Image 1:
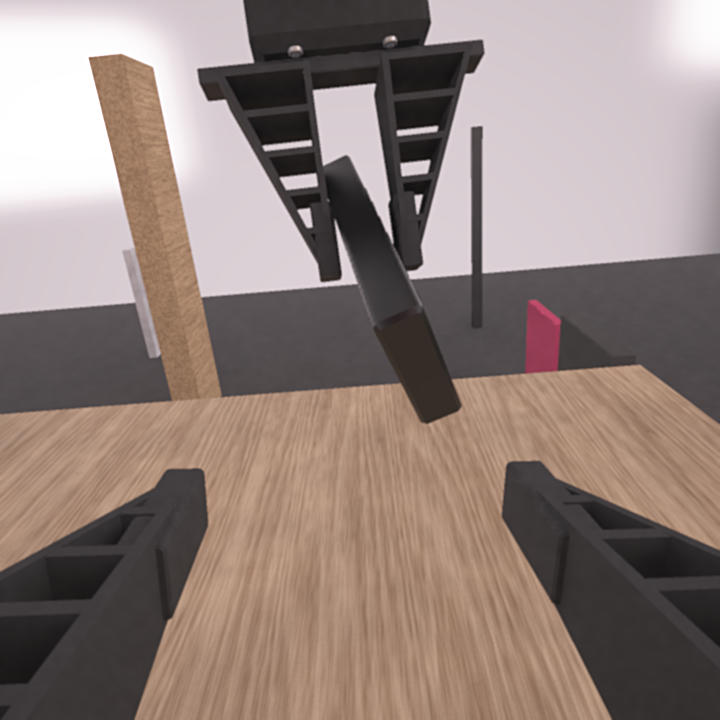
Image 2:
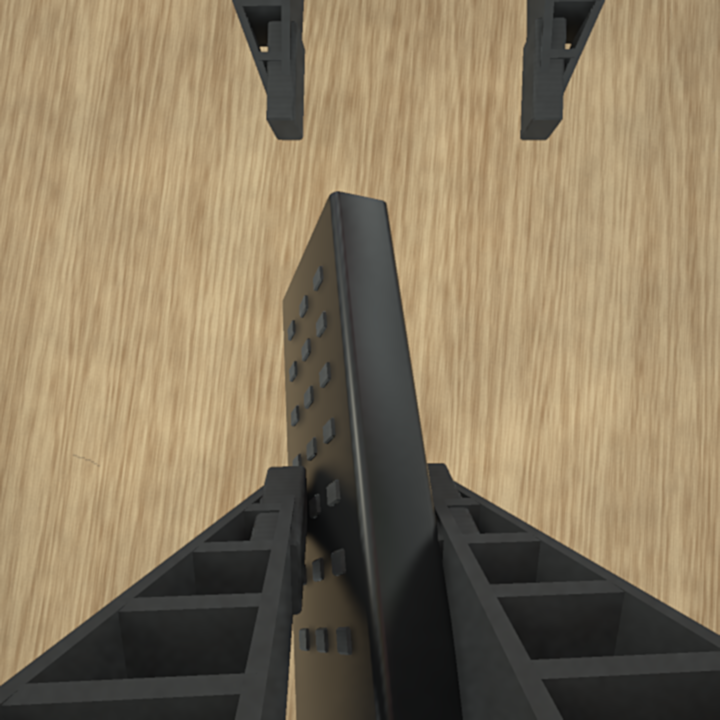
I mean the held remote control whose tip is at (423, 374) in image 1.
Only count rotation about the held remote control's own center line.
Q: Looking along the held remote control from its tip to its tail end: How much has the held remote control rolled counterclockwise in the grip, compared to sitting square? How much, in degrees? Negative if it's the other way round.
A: +18
